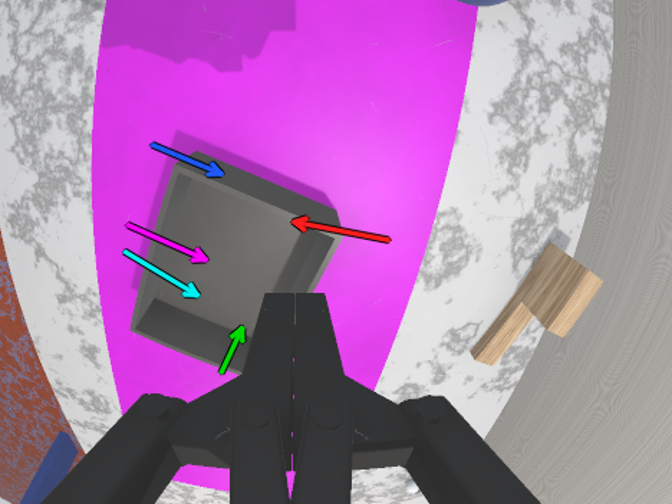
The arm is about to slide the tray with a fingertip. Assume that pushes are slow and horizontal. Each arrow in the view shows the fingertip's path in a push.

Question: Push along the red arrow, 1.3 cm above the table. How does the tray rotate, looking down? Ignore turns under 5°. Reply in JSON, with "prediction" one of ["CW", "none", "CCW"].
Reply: {"prediction": "CCW"}
